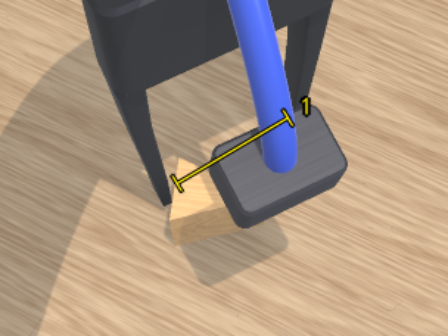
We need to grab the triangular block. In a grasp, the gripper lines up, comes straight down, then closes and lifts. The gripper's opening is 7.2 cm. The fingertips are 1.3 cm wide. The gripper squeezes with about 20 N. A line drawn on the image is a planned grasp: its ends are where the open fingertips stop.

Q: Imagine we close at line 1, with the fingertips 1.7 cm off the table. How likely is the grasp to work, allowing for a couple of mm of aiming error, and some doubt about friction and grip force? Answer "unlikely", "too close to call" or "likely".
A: unlikely
